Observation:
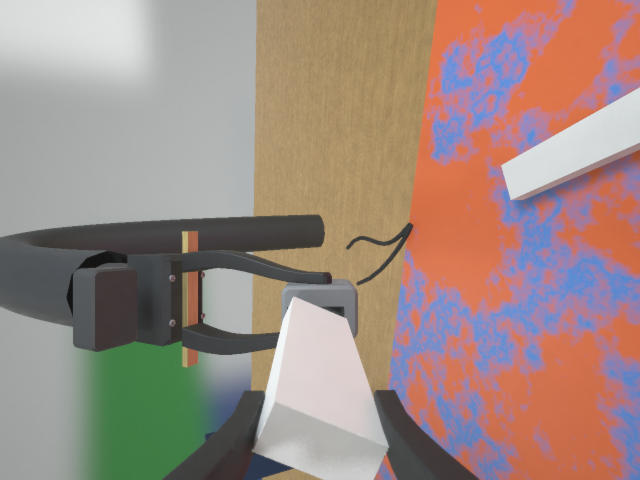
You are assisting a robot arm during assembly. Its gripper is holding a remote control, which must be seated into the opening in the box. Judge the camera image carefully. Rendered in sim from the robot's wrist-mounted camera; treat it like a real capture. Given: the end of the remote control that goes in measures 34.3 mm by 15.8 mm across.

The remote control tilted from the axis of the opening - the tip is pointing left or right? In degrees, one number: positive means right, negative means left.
-1

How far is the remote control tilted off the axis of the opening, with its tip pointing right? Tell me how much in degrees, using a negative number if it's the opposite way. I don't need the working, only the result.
-1

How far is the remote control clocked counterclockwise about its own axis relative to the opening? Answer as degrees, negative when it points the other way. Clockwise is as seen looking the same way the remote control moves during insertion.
-24

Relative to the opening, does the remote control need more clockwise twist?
No.
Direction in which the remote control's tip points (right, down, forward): [-0.03, -0.08, 1.00]
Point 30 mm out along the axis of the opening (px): (315, 332)
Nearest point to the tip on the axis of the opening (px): (315, 323)

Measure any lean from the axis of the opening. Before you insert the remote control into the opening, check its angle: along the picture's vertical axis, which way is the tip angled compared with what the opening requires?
Up

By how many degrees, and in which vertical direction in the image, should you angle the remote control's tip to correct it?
5° down
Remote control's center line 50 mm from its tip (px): (316, 351)
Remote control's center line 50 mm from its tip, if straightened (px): (313, 341)
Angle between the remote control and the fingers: 5 deg

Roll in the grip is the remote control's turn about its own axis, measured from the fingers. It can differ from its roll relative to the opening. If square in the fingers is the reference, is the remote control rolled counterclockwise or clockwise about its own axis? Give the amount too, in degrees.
Clockwise, 24 deg

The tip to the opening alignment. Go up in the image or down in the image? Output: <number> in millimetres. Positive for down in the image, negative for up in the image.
2.5

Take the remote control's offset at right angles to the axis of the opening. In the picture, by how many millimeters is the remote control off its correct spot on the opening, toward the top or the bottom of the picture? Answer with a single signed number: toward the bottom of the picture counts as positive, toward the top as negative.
-2.5 mm
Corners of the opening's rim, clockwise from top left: (286, 306), (344, 306), (344, 334), (286, 334)

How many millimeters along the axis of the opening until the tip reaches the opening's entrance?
Unclear when looking along the axis: about 6 to 30 mm. A look from the side would help.
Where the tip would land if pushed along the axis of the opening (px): (315, 316)
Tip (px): (314, 319)
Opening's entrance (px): (315, 320)
